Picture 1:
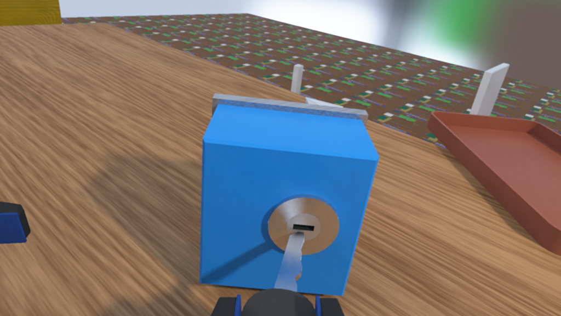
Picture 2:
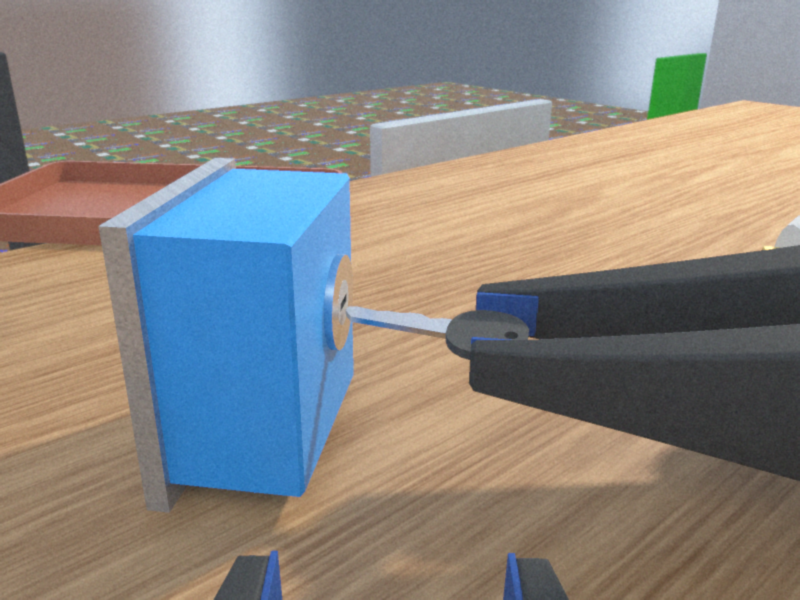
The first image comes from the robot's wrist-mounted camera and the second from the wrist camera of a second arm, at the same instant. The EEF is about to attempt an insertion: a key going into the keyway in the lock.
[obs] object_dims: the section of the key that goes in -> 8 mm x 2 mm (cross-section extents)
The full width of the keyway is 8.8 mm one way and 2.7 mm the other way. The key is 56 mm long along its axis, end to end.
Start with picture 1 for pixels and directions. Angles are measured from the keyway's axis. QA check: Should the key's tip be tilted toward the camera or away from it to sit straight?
The tip should be tilted 1.7° toward the camera.

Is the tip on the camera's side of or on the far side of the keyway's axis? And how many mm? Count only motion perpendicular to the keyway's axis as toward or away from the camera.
far side, 2.2 mm

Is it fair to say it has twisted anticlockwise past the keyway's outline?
Yes

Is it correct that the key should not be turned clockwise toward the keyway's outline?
No
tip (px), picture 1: [300, 234]
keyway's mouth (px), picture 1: [303, 227]
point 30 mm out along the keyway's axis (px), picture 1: [307, 281]
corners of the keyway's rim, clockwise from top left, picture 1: [293, 223], [314, 225], [313, 231], [292, 229]
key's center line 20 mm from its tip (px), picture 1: [292, 267]
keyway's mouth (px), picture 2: [343, 302]
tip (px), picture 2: [347, 311]
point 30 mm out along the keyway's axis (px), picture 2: [440, 309]
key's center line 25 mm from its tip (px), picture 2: [424, 324]
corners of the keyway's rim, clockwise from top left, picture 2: [346, 292], [346, 300], [340, 312], [340, 304]
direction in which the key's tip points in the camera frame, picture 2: [-0.94, -0.15, 0.31]
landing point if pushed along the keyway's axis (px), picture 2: [342, 310]
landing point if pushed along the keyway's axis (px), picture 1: [300, 231]
